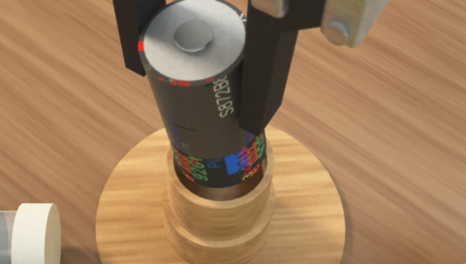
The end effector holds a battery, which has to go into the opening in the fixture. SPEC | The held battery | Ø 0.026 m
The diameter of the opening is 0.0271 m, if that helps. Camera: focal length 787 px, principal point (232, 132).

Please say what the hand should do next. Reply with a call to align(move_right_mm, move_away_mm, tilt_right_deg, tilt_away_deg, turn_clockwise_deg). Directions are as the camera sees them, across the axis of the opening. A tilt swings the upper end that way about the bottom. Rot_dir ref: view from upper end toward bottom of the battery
align(0.0, -0.4, 8, 1, 0)
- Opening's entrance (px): (220, 159)
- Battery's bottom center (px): (220, 147)
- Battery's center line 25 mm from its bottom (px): (208, 98)
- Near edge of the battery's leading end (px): (219, 188)
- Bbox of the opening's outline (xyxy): [173, 119, 267, 201]
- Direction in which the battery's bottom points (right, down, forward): [0.11, 0.51, 0.85]
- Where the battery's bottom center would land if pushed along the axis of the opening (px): (220, 157)
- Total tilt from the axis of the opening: 8°
